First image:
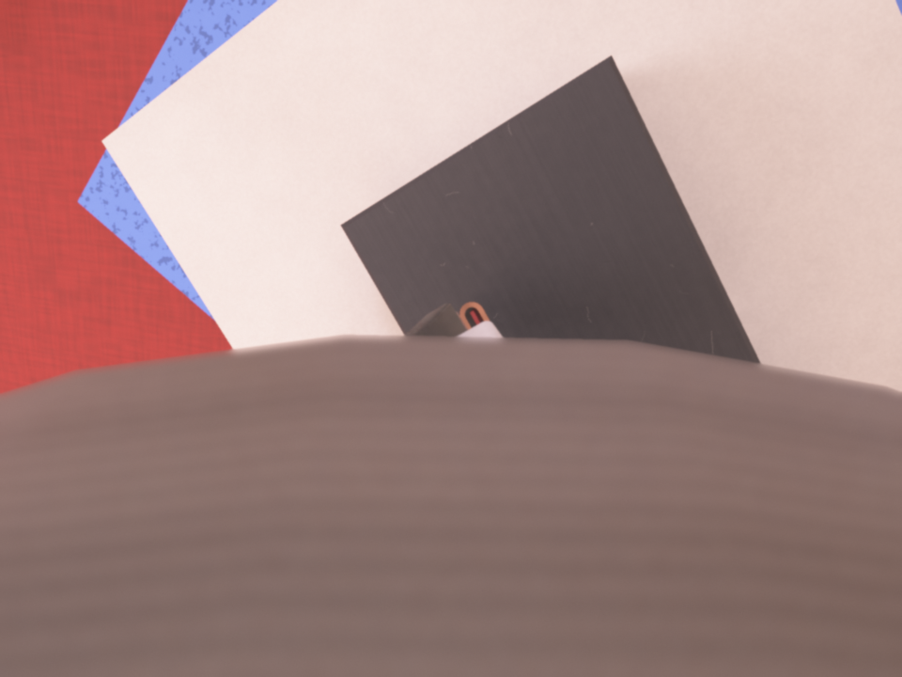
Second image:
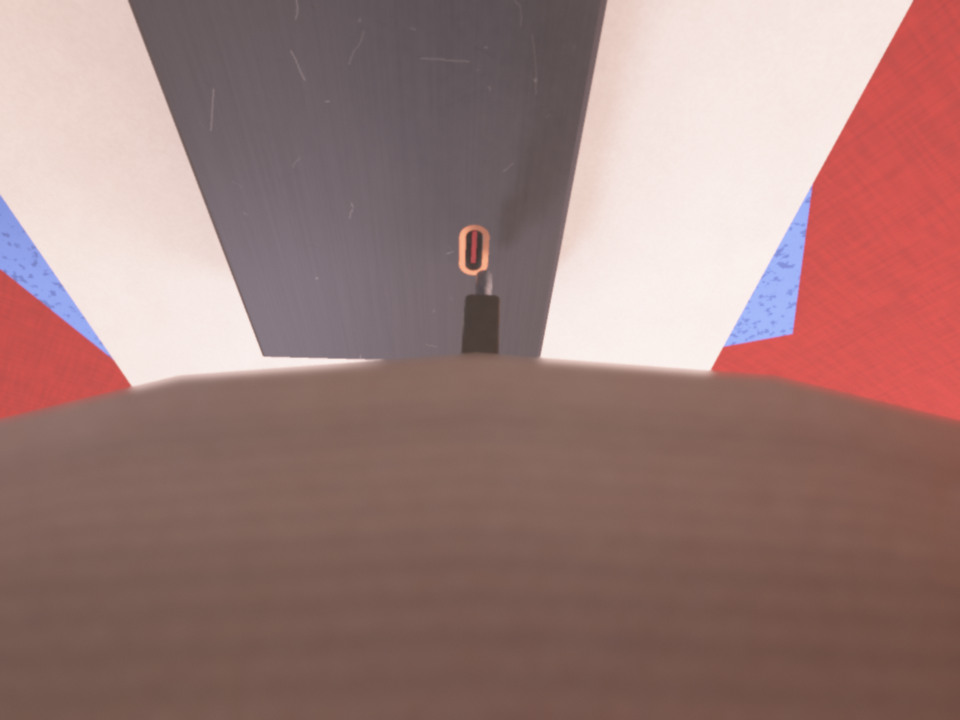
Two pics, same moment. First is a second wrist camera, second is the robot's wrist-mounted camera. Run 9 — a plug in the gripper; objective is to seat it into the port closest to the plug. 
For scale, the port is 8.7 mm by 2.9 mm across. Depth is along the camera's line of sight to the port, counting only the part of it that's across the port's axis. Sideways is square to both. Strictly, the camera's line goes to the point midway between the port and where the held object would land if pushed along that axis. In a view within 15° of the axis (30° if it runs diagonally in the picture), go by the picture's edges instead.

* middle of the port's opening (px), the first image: [479, 327]
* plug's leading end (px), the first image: [461, 330]
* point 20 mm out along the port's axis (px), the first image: [463, 356]
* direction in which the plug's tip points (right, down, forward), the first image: [0.16, -0.23, 0.96]
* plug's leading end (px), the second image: [484, 288]
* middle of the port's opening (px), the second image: [473, 250]
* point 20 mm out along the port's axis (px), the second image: [472, 342]
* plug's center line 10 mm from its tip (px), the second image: [481, 335]
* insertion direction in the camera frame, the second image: [0.00, -0.78, 0.63]
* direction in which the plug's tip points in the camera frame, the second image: [0.04, -0.79, 0.61]
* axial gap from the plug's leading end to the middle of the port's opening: 0.66 cm
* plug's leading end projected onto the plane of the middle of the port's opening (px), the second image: [483, 260]
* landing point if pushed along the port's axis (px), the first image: [466, 322]
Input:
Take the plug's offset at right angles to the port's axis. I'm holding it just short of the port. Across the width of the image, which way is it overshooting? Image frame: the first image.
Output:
To the left.
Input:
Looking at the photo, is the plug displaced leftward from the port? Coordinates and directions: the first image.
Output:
Yes
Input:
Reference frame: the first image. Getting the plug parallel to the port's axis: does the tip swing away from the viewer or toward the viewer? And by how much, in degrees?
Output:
toward, 2 deg
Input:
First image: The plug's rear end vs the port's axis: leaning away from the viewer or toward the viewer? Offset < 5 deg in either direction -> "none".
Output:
none
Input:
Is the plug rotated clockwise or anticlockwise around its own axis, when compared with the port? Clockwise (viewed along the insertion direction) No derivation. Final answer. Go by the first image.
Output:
anticlockwise
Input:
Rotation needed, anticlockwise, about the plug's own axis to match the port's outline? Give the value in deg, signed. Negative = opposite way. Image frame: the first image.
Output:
-2
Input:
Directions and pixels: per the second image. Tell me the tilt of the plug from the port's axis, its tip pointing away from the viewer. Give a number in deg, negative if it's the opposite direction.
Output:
-1
